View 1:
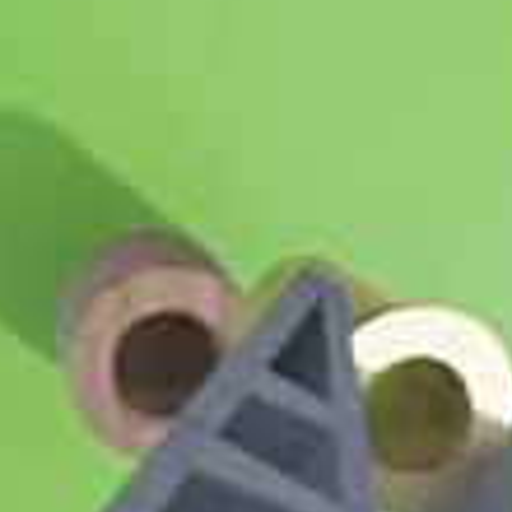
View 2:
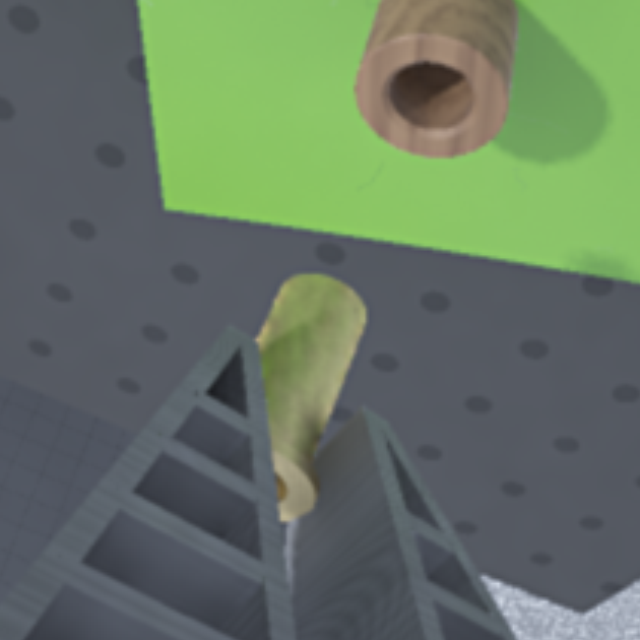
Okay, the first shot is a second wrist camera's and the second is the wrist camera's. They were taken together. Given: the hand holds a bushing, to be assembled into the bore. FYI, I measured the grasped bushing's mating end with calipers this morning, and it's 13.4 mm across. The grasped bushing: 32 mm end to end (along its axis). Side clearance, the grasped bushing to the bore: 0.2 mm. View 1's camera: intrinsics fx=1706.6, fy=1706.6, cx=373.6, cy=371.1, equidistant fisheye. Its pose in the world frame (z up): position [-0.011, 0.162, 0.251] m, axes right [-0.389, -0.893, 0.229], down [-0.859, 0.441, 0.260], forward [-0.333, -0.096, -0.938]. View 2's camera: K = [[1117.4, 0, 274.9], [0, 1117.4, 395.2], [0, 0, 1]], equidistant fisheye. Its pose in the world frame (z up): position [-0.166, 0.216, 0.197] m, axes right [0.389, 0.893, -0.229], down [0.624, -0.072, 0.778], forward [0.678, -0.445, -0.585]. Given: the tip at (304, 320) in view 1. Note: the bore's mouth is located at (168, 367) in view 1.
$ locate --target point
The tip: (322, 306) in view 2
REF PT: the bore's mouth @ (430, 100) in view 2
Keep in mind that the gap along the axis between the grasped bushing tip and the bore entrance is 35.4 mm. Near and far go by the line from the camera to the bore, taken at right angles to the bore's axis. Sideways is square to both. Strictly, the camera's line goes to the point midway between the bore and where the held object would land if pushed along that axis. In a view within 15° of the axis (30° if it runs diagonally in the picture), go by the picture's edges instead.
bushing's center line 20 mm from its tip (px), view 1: (367, 374)
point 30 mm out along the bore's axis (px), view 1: (202, 441)
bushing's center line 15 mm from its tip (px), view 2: (291, 382)
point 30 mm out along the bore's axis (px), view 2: (402, 227)
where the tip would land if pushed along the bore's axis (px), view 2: (364, 154)
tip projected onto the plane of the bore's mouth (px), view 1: (247, 251)
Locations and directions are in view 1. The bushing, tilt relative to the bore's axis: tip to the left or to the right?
left
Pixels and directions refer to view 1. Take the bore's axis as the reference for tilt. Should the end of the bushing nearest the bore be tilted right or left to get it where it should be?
right
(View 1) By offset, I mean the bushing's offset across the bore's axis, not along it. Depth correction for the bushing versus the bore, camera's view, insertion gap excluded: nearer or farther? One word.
farther
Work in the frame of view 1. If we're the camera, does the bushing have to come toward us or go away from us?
away from us
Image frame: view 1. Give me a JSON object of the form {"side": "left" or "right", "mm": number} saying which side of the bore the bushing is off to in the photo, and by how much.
{"side": "right", "mm": 15}
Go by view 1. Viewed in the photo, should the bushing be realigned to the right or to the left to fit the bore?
Left
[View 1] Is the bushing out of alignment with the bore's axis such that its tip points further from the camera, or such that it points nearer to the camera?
nearer
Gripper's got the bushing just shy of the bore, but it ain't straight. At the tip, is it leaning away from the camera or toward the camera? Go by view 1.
Toward
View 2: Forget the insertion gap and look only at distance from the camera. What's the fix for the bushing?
Move it toward the camera.
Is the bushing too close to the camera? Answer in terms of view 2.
No.
